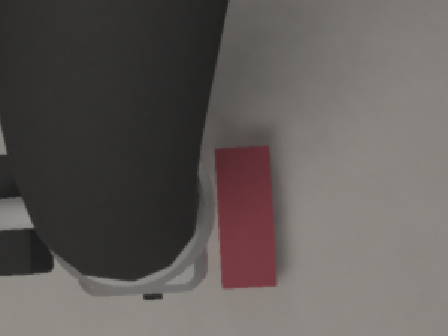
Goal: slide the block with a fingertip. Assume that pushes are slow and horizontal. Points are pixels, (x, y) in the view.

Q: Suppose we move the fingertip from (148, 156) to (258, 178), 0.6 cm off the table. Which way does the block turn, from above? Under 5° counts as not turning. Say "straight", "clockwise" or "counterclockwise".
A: clockwise
